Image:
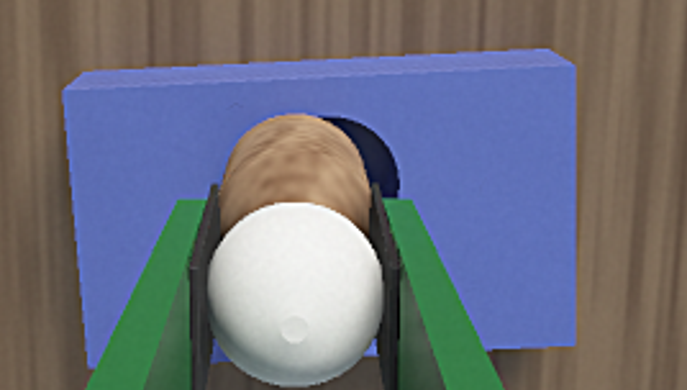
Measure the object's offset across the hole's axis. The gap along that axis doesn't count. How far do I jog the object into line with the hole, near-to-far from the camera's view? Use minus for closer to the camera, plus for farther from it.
+1.4 mm
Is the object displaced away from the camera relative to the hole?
No
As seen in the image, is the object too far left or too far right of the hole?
Too far left
